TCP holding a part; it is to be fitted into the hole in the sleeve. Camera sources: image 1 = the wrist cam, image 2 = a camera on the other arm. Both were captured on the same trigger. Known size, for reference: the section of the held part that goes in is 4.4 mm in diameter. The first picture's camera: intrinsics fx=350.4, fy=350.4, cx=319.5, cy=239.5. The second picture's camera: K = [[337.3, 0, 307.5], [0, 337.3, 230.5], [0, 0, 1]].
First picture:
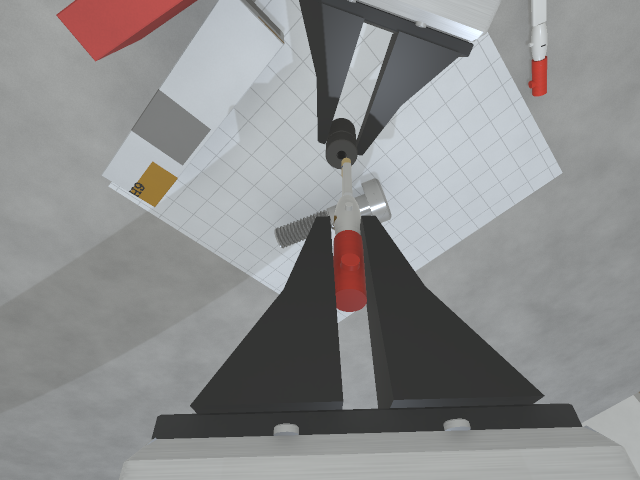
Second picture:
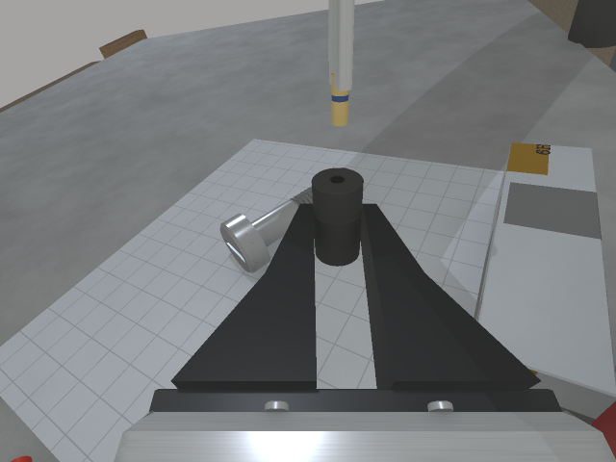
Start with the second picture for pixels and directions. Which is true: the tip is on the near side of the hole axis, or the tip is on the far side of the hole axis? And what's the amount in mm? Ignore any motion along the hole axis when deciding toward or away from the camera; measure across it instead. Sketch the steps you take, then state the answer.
The second picture: tip at (339, 123), hole at (337, 179)
The first picture: tip at (346, 161), hole at (341, 155)
Let g be the gap along the axis, d the offset away from the second picture's camera, and s the offset to the right in the second picture
s ≈ 0.6 mm
In the second picture it looks 15.1 mm out along the axis: 0.87 g + 0.5 d = 15.1
In the first picture it looks 3.1 mm out along the axis: 0.43 g + 0.83 d - 0.36 s = 3.1
Solving: g = 21.4 mm, d = -7.1 mm
=> 7.1 mm to the near side

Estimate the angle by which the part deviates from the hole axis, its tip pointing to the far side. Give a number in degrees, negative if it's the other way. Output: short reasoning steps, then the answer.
If it were straight, the part would be seen about 69° from end-on
It's seen about 70° from end-on
Its rear end leans 70 - 69 = 1° to the far side, so its tip points to the near side
=> -1
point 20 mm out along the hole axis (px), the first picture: (341, 173)
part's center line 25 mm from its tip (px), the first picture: (346, 189)
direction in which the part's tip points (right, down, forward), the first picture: [0.05, -0.63, 0.77]
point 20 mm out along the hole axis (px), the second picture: (337, 119)
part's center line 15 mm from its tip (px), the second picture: (340, 63)
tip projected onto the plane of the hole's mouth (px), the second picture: (339, 190)
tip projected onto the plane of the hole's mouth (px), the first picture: (345, 142)
